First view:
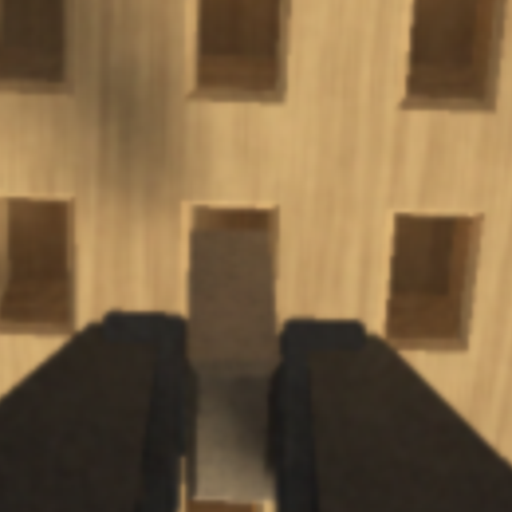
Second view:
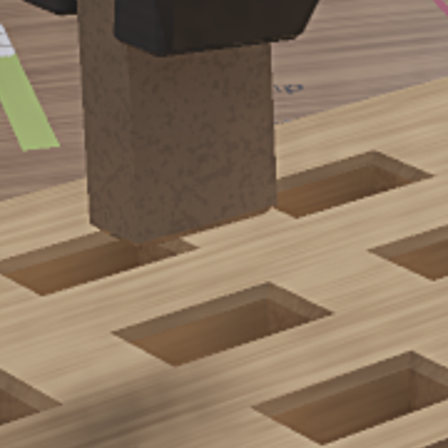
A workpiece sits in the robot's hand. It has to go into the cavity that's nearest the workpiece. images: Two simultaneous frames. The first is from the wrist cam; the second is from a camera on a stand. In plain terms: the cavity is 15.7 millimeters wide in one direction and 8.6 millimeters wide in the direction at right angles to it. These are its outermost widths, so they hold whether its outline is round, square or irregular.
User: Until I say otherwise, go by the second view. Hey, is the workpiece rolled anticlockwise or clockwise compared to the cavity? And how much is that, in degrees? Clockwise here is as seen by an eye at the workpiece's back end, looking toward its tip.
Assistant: 0°
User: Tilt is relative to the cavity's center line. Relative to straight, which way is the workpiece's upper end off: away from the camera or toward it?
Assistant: Its upper end is off away from the camera.
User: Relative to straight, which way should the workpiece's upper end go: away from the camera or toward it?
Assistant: Its upper end should go toward the camera.
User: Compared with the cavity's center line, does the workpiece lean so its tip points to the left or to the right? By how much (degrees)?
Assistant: 1° right
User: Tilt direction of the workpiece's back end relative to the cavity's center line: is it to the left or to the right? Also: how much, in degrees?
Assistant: 1° left
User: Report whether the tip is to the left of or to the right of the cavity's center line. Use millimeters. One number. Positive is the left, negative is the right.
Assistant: 3.1
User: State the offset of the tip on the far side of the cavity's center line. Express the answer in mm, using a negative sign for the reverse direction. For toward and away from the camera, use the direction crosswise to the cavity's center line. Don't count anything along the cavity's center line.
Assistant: -2.1
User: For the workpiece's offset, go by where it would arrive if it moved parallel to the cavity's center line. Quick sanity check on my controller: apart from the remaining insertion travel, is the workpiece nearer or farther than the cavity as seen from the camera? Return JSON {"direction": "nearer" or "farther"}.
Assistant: {"direction": "nearer"}
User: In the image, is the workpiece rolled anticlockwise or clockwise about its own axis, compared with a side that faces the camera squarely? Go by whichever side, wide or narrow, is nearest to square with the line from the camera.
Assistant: anticlockwise
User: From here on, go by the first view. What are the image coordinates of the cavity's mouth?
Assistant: [228, 275]
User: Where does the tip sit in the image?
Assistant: [226, 291]
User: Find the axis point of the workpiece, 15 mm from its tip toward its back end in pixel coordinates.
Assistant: [229, 370]
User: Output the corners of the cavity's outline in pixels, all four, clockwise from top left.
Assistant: [190, 209], [270, 212], [264, 338], [187, 335]
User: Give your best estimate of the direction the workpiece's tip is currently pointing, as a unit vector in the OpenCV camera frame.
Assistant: [-0.05, -0.38, 0.92]
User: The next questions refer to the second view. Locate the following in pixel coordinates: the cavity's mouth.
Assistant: [223, 323]
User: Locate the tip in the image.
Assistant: [184, 223]
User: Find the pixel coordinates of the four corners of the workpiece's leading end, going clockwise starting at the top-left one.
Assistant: [105, 233], [226, 199], [263, 214], [141, 249]
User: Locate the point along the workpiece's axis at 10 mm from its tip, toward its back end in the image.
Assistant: [179, 118]
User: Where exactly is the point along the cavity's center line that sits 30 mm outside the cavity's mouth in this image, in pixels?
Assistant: [212, 15]
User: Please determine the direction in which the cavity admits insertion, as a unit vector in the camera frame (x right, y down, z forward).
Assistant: [-0.02, 0.97, 0.25]
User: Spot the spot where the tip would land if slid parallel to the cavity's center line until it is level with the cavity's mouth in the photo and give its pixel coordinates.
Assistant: [189, 334]
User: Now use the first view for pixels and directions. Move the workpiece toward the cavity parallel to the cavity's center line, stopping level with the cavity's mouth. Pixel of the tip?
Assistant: [228, 244]
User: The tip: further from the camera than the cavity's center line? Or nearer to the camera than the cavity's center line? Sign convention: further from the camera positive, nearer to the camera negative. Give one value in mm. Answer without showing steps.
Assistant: -3.8
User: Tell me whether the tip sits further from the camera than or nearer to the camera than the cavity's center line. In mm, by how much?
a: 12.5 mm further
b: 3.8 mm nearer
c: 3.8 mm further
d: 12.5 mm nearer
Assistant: b
